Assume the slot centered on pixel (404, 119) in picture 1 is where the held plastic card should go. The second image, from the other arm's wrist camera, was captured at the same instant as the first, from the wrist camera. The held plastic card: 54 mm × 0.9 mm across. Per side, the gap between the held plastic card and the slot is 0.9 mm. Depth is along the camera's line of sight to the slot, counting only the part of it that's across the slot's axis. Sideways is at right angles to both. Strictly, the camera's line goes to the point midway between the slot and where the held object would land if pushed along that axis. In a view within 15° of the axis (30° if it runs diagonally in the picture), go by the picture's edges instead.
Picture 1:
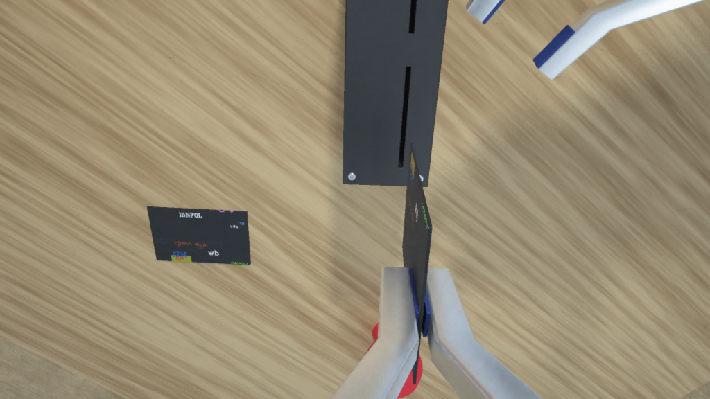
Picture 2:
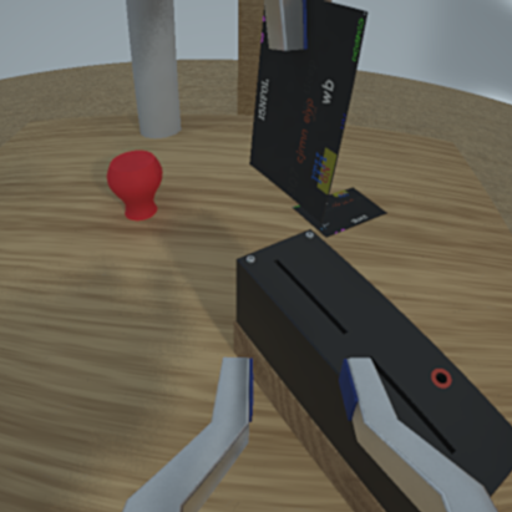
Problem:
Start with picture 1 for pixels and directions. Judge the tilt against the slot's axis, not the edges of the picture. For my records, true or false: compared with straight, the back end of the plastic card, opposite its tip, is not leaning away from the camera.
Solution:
True
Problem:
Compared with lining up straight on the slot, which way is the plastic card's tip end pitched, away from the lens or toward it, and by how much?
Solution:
Away from the lens, 2°
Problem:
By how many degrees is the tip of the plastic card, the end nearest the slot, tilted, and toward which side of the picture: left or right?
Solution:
2° to the right
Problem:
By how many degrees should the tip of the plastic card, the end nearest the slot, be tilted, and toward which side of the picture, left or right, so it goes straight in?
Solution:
2° to the left
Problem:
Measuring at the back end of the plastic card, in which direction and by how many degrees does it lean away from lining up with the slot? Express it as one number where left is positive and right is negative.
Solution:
+2°
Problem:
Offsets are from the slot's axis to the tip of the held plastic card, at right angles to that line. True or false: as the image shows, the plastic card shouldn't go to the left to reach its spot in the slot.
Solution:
True
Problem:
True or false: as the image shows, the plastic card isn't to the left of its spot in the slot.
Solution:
False
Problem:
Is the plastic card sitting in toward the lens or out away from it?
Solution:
out
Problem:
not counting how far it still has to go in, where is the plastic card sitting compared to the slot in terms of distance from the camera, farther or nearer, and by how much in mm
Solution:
farther, 26.0 mm
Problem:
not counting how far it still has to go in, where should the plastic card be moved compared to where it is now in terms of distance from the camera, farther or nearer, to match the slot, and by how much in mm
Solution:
nearer, 26.0 mm
